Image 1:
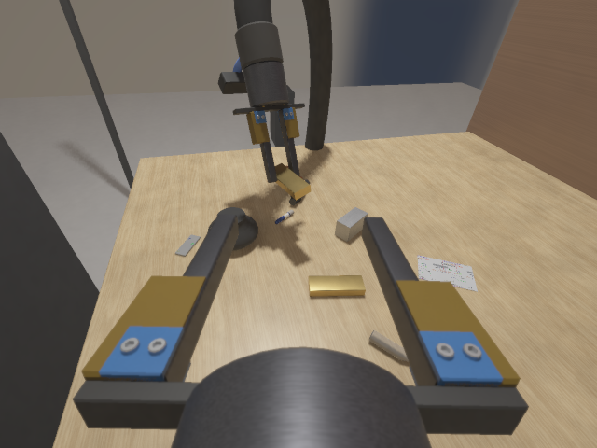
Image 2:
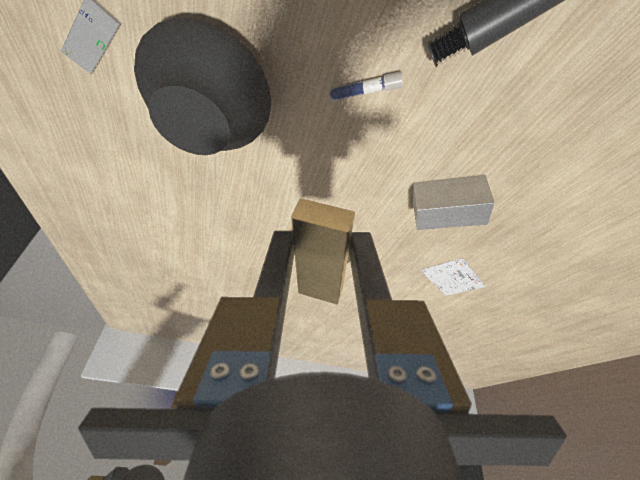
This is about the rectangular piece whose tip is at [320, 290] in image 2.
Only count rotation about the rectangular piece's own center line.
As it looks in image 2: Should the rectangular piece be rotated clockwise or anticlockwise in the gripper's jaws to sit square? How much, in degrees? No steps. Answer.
anticlockwise, 17 degrees
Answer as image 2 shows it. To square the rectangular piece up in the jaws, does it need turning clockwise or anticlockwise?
anticlockwise
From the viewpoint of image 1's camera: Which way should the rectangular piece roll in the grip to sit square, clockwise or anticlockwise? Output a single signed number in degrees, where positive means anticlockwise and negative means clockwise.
-17
